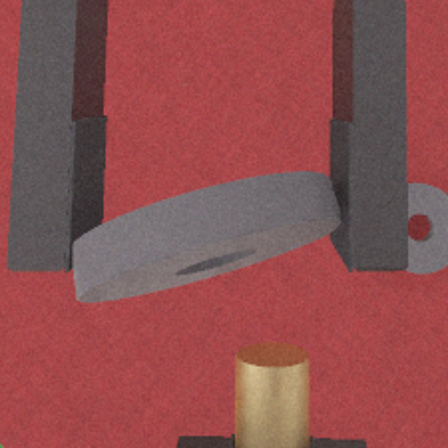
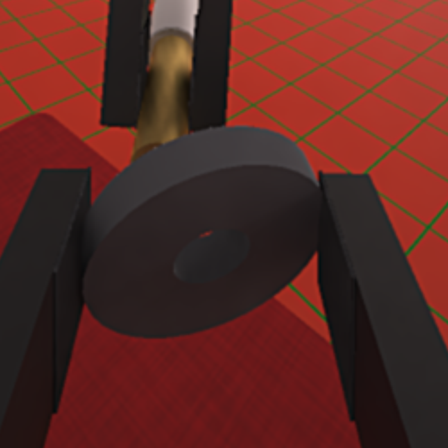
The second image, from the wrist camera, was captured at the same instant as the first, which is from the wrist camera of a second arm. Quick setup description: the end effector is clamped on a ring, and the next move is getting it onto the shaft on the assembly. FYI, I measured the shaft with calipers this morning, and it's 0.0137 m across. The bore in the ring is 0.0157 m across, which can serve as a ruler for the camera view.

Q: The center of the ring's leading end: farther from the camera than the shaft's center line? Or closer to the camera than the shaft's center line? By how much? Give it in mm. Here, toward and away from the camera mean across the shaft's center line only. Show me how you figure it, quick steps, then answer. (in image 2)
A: Image 2: leading end at [201, 213], shaft at [157, 168]
Image 1: leading end at [216, 262], shaft at [272, 354]
Let g be the gap along the axis, d the offset away from image 2's camera, and s the offset to the right in image 2
s ≈ 10.6 mm
In image 2 it looks 6.6 mm out along the axis: 0.64 g + 0.77 d - 0.04 s = 6.6
In image 1 it looks 14.8 mm out along the axis: 0.95 g + 0.3 d = 14.8
Solving: g = 17.2 mm, d = -5.2 mm
Final answer: closer, 5.2 mm

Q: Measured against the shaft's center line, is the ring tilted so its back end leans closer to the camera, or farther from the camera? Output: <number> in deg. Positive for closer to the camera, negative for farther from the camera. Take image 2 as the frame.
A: -15
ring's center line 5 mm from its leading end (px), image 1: [210, 235]
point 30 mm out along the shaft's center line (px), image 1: [274, 189]
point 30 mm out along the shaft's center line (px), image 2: [141, 290]
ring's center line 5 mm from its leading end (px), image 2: [207, 238]
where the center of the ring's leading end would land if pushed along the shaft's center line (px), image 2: [202, 153]
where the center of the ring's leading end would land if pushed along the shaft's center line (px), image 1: [213, 362]

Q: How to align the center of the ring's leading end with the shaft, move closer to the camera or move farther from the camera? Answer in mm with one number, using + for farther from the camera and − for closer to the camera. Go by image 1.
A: 4.3

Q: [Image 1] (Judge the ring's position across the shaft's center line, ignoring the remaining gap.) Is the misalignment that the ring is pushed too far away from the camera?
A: No
